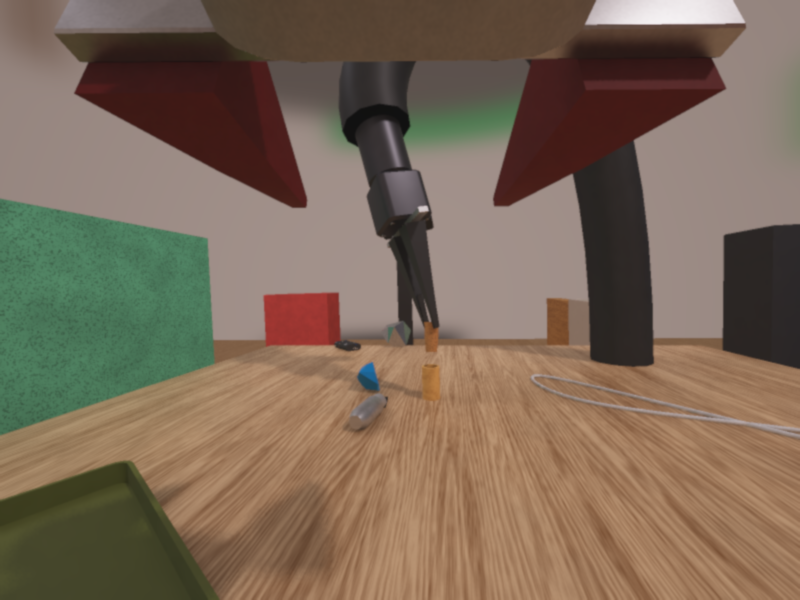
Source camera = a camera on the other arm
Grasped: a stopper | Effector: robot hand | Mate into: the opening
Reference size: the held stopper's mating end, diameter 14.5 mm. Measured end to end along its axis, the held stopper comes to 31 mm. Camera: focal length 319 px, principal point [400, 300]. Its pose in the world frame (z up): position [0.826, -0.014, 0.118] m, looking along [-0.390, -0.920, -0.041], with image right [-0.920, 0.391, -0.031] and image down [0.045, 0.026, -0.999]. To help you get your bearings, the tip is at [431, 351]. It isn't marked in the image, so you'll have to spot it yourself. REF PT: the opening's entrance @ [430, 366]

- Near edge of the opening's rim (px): [430, 367]
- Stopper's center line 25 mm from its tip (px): [431, 327]
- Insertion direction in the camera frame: [0.03, 1.00, 0.04]
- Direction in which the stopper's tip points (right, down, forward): [-0.02, 0.99, -0.11]
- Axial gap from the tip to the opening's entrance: 15 mm
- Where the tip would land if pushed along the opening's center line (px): [431, 366]
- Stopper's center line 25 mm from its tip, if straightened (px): [430, 328]
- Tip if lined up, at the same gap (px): [430, 351]
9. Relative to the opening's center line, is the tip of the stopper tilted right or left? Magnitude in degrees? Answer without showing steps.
Left, 2°
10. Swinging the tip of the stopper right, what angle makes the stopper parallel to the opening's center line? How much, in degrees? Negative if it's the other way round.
2
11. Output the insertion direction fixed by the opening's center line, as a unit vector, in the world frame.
[0.00, 0.00, -1.00]
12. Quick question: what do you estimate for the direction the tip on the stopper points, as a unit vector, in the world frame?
[0.10, 0.12, -0.99]
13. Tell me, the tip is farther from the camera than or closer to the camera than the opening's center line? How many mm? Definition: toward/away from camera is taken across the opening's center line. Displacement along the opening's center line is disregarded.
Unclear from this view: somewhere between 8 mm closer and 10 mm farther. I'd look again from closer, or from another side.
